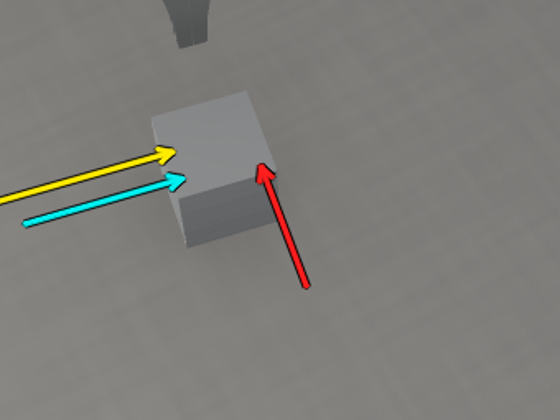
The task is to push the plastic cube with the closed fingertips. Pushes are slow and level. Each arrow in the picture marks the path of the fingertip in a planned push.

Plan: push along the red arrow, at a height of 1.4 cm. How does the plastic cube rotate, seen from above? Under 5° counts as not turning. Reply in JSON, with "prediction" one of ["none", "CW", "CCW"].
{"prediction": "CCW"}

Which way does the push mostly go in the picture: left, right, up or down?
up

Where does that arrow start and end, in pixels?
From [306, 285] to [261, 166]
